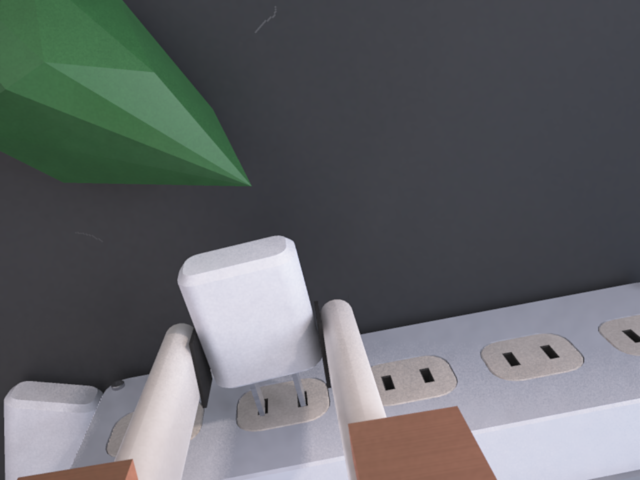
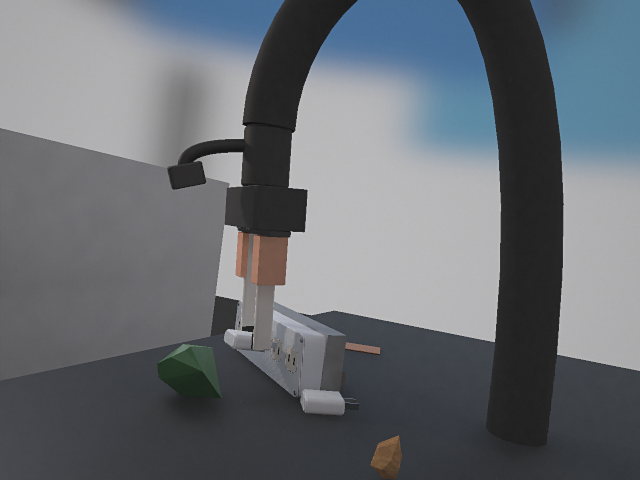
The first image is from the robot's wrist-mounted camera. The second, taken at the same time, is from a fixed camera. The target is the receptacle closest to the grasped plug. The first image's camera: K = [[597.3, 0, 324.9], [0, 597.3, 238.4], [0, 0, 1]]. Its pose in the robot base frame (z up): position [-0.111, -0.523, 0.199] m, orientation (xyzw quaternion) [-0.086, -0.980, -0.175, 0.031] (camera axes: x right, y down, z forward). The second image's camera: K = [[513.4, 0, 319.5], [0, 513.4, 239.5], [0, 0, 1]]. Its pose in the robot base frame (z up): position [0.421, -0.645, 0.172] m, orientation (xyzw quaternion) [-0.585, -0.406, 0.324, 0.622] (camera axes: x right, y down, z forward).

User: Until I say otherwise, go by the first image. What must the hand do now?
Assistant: Swing the grasped plug's tail end 4° right and 6° to the far side, pivoting on its tip. Move the grasped plug 6 mm to the far side. Then push it straight in.
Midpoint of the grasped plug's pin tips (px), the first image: (282, 404)
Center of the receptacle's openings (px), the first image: (282, 402)
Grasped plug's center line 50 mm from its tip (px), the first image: (238, 267)
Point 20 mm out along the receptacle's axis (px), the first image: (270, 348)
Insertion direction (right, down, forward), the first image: [0.16, 0.92, 0.35]
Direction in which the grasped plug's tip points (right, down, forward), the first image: [0.21, 0.87, 0.46]
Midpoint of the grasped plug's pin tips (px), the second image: (274, 344)
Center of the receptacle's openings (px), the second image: (276, 349)
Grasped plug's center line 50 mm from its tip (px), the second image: (232, 338)
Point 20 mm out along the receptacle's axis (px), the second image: (259, 349)
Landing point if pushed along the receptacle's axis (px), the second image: (276, 344)
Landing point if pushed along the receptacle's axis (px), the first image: (284, 413)
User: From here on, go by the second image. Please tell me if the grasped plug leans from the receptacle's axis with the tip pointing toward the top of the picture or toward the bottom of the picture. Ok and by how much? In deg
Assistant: Down, 6°
